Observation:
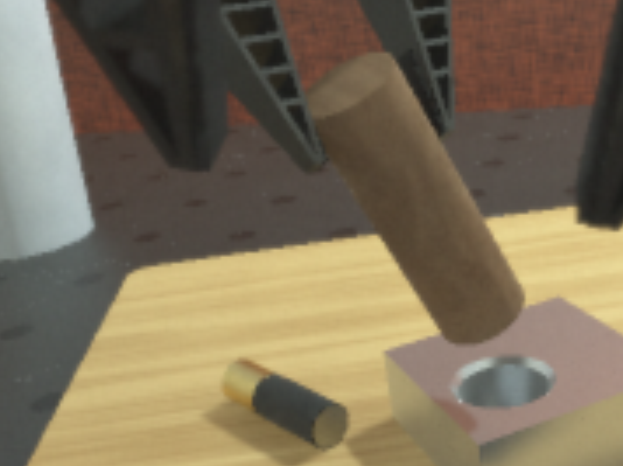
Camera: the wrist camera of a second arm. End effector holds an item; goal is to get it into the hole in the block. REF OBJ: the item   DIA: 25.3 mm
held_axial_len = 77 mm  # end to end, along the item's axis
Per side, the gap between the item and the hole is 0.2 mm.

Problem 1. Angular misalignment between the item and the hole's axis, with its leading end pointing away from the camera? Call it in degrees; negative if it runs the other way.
16
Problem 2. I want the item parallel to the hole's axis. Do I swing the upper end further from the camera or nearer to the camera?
Further
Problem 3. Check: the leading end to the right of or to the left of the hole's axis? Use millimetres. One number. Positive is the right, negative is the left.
-4
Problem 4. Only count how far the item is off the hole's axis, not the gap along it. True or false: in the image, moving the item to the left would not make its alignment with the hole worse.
False
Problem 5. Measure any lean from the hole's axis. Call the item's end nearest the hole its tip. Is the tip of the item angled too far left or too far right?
Too far right
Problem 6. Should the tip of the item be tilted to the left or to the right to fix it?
The tip should be tilted to the left.
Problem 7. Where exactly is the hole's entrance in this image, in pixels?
[502, 380]
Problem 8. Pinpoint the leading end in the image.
[481, 310]
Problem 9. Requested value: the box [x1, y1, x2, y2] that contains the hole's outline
[457, 359, 548, 404]
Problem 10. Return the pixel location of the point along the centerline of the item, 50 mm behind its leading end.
[398, 171]
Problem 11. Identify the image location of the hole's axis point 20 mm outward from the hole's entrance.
[496, 315]
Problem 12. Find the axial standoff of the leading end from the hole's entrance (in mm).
23 mm
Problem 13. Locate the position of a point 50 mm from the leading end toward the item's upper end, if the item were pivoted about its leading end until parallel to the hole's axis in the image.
[462, 132]
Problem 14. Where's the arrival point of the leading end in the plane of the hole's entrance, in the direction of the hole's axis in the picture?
[490, 386]
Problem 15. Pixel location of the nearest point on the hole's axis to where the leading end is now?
[494, 304]
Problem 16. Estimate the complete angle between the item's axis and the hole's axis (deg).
25°
